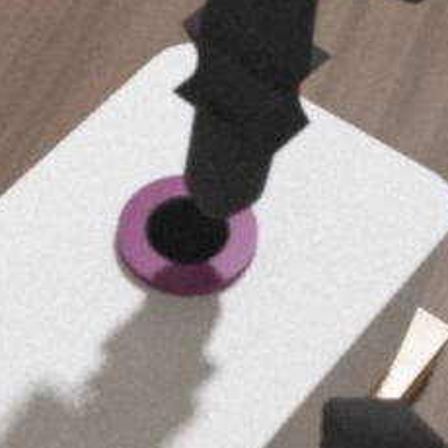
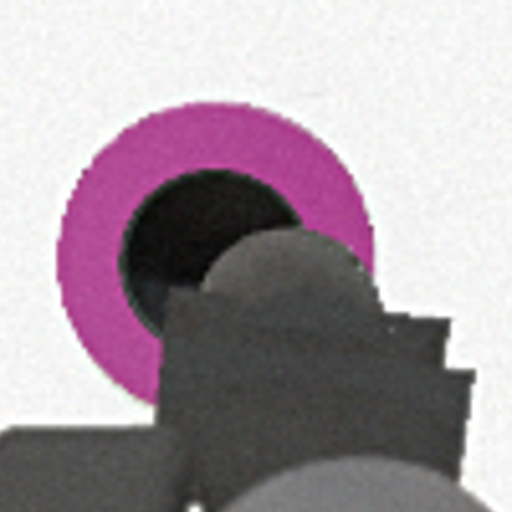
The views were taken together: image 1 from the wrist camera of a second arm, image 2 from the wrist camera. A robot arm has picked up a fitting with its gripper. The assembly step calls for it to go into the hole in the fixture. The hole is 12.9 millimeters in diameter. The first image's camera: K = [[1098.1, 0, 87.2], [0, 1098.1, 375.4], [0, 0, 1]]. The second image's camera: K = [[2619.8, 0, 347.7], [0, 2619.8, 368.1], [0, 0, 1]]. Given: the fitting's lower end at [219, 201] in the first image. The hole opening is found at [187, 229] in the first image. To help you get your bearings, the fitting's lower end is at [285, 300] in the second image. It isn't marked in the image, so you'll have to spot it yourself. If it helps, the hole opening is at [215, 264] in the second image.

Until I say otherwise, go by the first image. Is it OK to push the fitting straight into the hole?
Not yet. Swing the fitting's tail end 4 degrees left, pivoting on its tip. Shift the fitting 4.5 mm left and 2.6 mm away from the camera. Then slide it straight in.

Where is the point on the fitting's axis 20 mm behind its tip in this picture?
[239, 113]

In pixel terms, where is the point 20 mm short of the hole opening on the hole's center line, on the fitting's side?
[193, 146]

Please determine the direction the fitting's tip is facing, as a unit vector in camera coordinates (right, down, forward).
[-0.03, 0.45, 0.89]

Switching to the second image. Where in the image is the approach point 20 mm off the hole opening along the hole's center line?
[199, 331]

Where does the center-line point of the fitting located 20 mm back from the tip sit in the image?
[300, 374]

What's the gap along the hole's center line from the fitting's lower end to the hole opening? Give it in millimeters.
11.1 mm

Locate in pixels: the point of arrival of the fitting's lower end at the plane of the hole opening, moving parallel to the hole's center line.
[289, 265]

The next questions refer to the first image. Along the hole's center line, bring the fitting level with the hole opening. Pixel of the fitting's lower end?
[214, 244]

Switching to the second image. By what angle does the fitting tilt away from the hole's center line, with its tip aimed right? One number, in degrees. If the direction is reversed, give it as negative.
-4
